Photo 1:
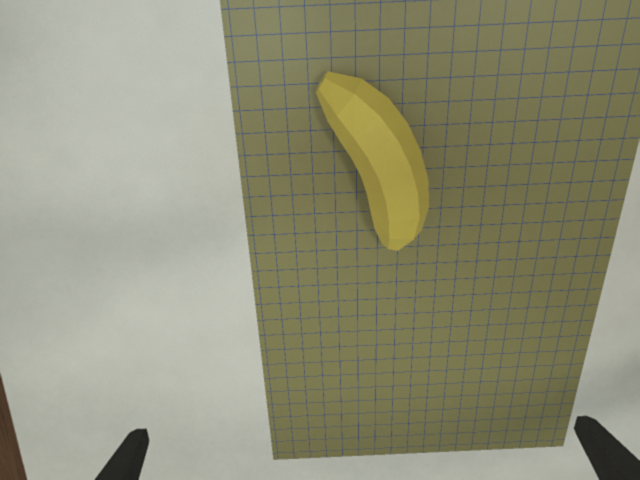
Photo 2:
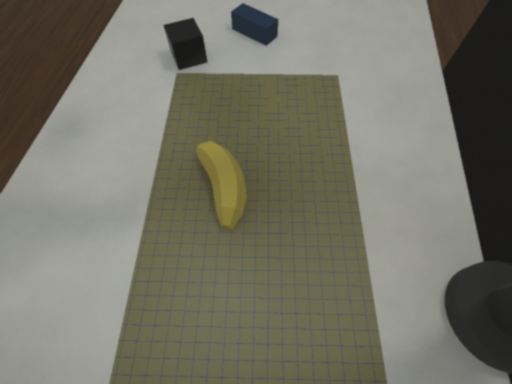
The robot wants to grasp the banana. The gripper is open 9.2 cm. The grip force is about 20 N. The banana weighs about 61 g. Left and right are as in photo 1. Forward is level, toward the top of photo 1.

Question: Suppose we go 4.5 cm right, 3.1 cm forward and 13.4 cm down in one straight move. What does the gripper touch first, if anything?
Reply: Nothing
